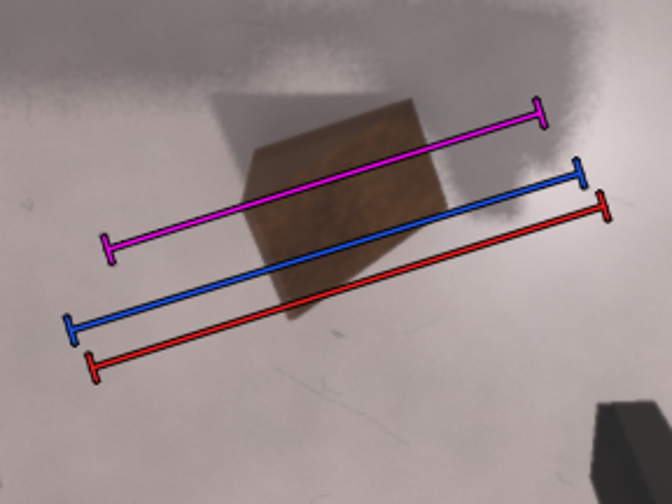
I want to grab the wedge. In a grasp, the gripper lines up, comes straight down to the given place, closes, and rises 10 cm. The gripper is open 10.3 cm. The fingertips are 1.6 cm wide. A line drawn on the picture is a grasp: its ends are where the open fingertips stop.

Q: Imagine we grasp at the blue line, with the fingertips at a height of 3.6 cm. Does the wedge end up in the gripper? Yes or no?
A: No
